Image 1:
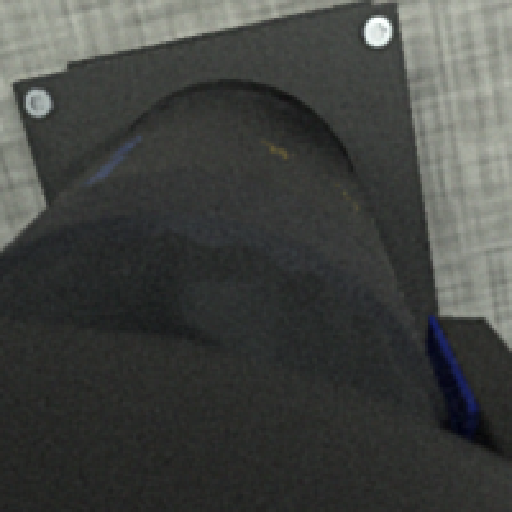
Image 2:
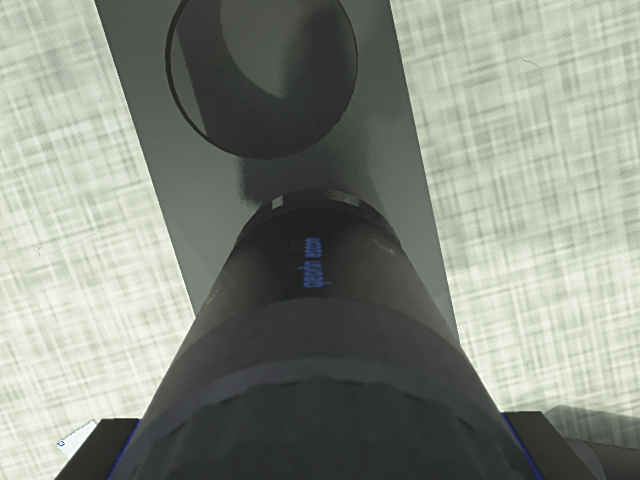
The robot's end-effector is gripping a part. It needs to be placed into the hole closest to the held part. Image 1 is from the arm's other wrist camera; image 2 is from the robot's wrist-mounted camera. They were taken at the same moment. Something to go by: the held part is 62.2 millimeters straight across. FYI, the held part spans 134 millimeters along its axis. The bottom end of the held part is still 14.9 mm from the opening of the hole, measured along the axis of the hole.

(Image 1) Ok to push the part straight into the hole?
Yes. It's lined up and straight, so push it straight in.
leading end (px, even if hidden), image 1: [228, 226]
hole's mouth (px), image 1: [231, 212]
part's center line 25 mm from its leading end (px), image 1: [222, 255]
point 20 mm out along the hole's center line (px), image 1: [227, 232]
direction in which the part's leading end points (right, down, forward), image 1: [0.02, -0.37, 0.93]
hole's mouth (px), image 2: [317, 276]
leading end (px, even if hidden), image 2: [317, 289]
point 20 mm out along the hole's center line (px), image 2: [317, 294]
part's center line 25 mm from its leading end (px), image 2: [317, 316]
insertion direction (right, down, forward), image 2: [0.00, -0.24, 0.97]
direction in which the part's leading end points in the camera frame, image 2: [0.00, -0.24, 0.97]
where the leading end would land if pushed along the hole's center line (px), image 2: [317, 276]
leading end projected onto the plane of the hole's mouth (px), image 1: [231, 212]
